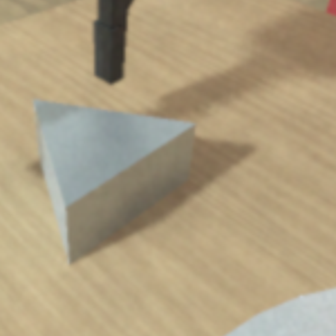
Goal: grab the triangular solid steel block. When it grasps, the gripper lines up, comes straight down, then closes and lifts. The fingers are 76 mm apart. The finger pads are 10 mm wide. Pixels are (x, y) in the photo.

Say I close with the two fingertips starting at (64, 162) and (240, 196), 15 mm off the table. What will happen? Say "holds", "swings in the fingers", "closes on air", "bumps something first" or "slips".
bumps something first
